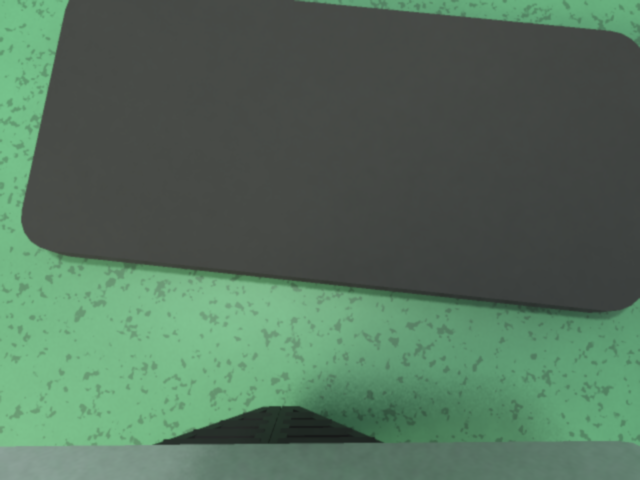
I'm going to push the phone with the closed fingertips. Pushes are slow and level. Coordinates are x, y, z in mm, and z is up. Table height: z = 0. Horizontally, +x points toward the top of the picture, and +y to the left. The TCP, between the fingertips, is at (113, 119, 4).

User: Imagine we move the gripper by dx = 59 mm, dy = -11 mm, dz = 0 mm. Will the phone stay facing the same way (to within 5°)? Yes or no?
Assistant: Yes

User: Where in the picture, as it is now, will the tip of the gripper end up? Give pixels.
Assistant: (325, 203)

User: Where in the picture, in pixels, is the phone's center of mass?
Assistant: (340, 143)

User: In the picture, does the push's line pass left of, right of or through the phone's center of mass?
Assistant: Through it
